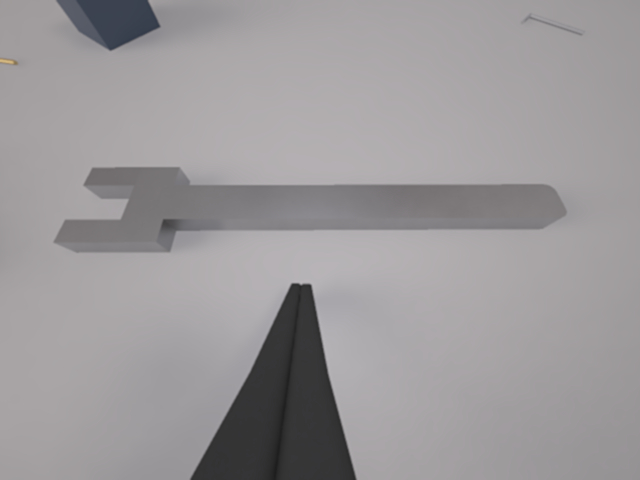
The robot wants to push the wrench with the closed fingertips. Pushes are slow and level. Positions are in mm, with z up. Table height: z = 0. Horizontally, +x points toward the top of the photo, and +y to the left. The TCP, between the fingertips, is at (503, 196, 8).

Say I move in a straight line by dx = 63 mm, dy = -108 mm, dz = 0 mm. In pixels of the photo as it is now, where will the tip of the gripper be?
(472, 195)

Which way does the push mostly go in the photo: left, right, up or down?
right

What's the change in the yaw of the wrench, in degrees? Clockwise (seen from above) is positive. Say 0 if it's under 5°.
-7

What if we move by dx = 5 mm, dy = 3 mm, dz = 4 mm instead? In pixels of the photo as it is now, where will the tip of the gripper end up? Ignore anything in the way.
(296, 281)

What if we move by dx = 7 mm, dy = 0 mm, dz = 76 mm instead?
(283, 193)

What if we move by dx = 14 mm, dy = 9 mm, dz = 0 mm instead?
(285, 267)

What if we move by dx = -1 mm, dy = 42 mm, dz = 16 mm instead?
(209, 286)

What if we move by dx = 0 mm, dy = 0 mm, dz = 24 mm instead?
(298, 279)

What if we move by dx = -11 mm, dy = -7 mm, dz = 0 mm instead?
(314, 313)

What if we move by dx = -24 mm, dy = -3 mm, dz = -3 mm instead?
(307, 342)
